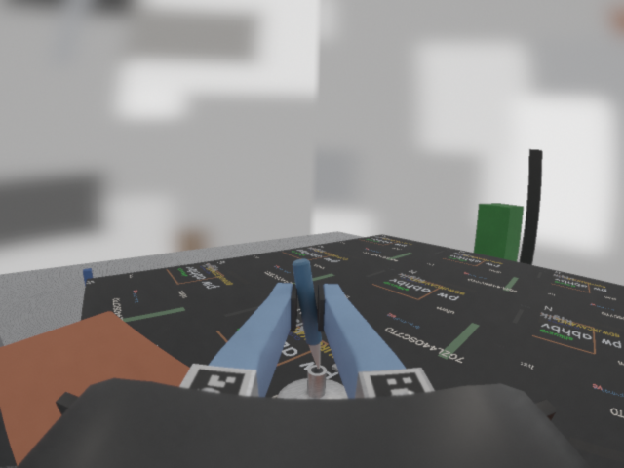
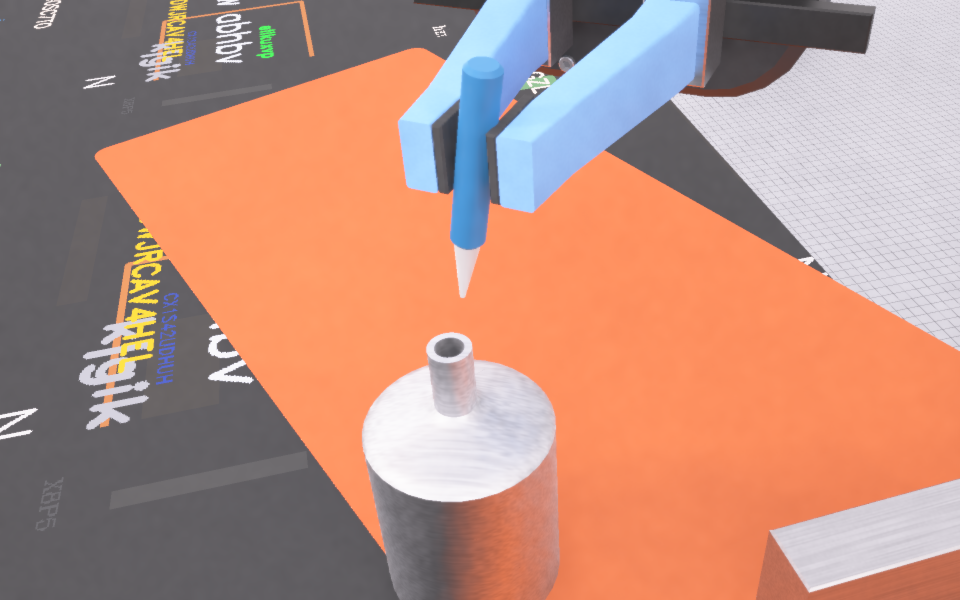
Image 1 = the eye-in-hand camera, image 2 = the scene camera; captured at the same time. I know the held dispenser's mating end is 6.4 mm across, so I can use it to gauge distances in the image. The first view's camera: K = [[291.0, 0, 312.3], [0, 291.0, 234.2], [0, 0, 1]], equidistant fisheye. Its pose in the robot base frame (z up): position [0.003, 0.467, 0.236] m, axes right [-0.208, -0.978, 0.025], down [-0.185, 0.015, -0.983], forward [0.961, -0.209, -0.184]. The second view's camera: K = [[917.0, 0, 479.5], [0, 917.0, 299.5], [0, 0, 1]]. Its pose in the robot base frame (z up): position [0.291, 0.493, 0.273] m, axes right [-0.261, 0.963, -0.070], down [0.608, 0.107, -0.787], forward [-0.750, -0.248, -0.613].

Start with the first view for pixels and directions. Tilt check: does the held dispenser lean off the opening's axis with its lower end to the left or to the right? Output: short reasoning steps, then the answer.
Lower end at (318, 368)
50 mm back along its center line: (304, 282)
If it were straight, that would be at (322, 281)
The difference has a component of 18.0 px to the left
At about 2.13 px/mm, that's 18.0 / 2.13 = 8.5 mm
Its upper end leans asin(8.5 / 50) = 10° that way, so its lower end points to the right
Answer: right
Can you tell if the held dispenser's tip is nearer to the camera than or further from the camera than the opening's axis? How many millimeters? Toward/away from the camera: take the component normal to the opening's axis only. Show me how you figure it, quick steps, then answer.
The first view: lower end at (318, 368), opening at (317, 370)
The second view: lower end at (462, 296), opening at (449, 347)
Let g be the gap along the axis, d the offset away from the first view's camera, and s the offset to the right in the first view
s ≈ 0.9 mm
In the first view it looks 1.2 mm out along the axis: 0.8 g + 0.6 d = 1.2
In the second view it looks 11.7 mm out along the axis: 0.76 g - 0.53 d + 0.38 s = 11.7
Solving: g = 8.5 mm, d = -9.3 mm
Answer: nearer, 9.3 mm
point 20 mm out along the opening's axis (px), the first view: (318, 341)
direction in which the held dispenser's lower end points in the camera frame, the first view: [0.14, 0.97, 0.18]
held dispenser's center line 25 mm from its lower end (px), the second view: (470, 212)
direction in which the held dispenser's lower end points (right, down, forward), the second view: [-0.08, 0.74, 0.67]
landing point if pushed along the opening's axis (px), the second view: (465, 323)
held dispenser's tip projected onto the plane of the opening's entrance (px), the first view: (318, 380)
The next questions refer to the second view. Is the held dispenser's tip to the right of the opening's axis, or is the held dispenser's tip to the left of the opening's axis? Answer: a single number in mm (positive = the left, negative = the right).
-4.5
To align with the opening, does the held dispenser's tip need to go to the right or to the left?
left
